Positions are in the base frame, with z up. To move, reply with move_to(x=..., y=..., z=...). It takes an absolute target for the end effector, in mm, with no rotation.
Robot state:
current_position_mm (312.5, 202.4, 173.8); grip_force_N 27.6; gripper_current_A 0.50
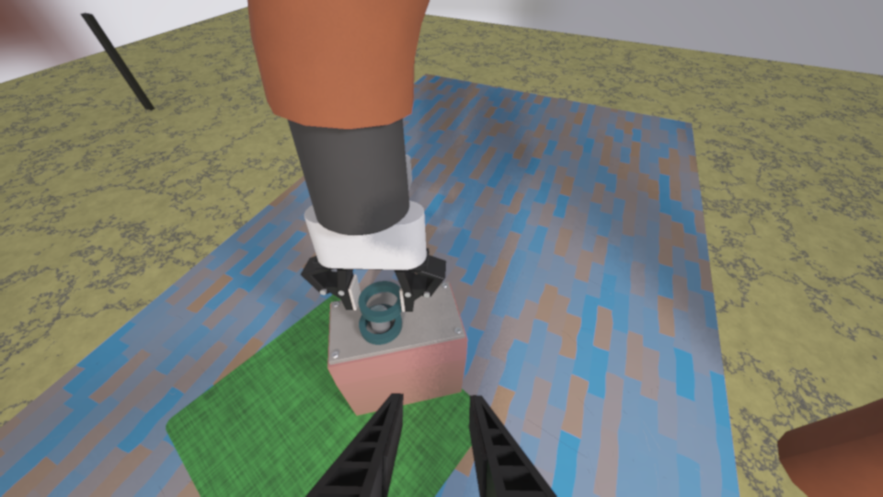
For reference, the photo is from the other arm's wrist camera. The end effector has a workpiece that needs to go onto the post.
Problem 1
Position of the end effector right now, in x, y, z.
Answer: (312.5, 202.4, 173.8)
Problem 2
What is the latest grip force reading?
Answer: 27.6 N
